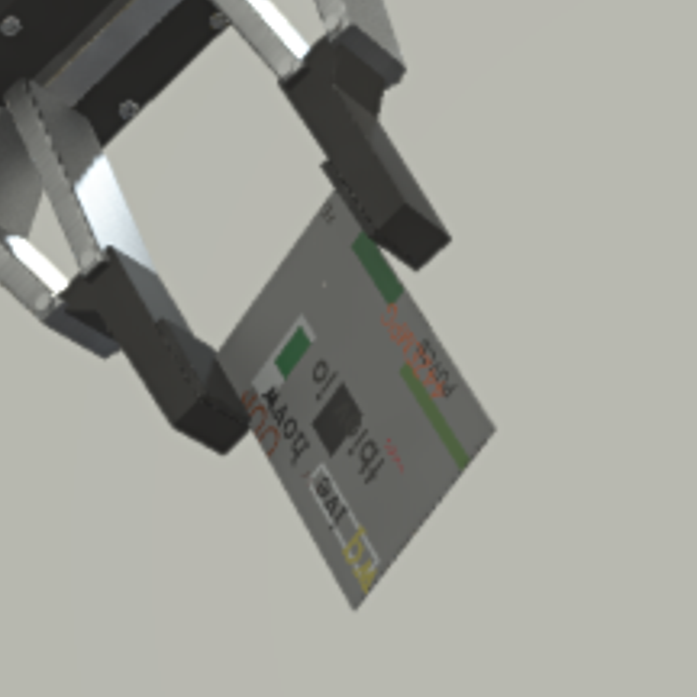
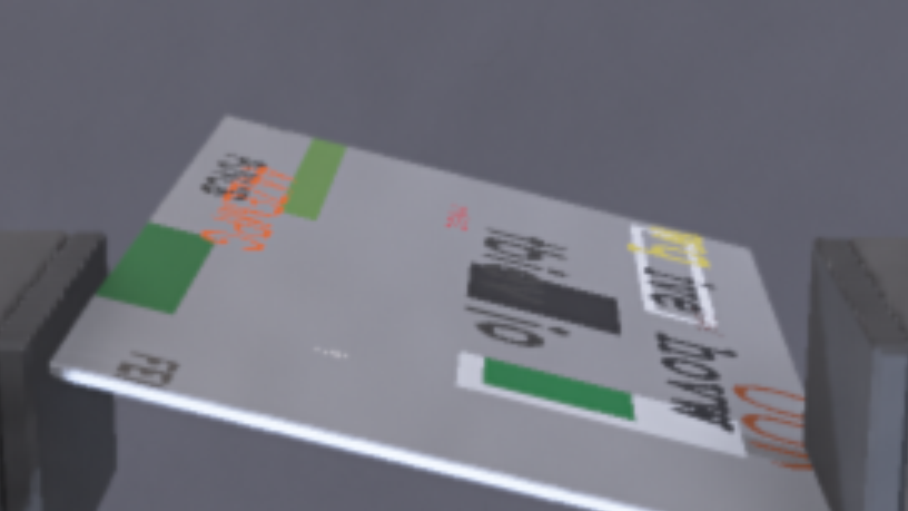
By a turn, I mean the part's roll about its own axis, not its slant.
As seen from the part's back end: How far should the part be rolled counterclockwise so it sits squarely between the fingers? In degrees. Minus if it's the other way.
14
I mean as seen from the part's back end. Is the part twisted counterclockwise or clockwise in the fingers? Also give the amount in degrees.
clockwise, 14°
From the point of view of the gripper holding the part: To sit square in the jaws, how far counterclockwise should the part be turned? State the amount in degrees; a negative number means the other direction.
14
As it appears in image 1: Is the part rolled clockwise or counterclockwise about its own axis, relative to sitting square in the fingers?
counterclockwise
